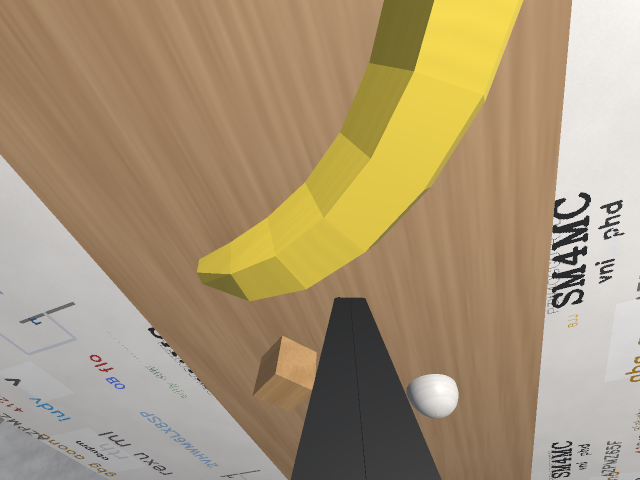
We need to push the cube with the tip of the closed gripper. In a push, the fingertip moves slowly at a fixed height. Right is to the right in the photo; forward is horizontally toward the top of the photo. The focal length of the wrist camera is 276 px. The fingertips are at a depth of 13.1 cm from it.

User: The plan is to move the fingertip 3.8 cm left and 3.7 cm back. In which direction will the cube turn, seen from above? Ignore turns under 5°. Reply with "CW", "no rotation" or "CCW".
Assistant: CCW

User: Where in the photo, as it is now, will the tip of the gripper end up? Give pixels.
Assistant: (275, 355)

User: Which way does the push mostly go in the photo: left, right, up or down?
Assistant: left

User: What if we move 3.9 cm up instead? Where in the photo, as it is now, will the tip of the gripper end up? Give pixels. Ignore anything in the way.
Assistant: (356, 384)
